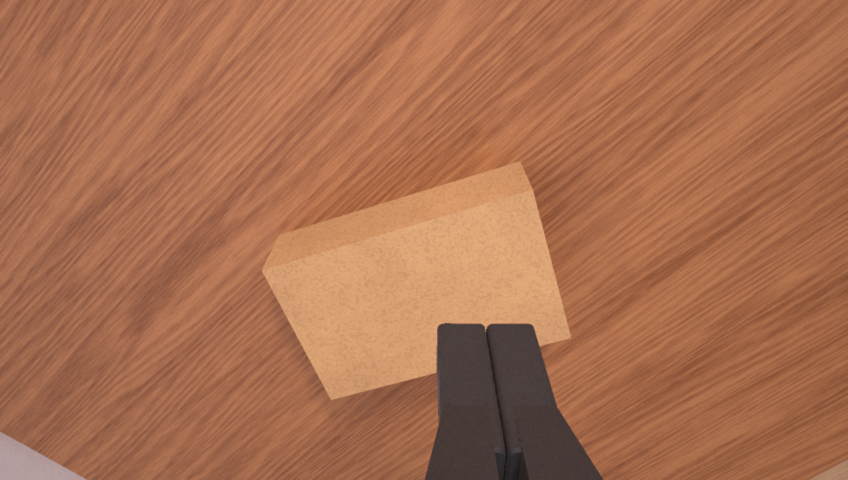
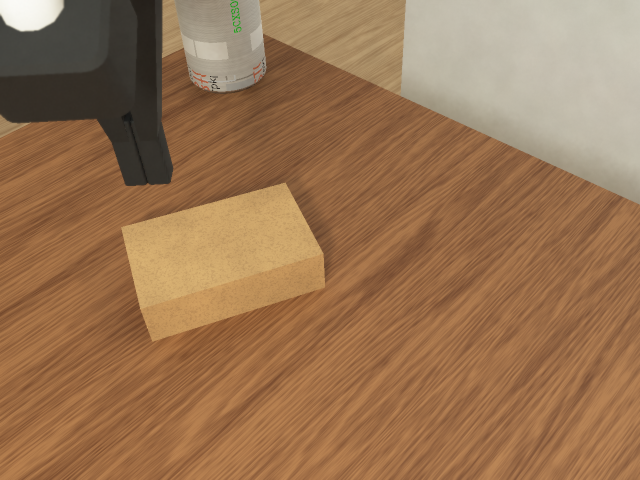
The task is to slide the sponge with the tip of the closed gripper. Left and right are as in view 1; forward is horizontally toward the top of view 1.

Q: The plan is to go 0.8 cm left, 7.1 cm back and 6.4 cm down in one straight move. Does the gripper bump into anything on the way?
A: No
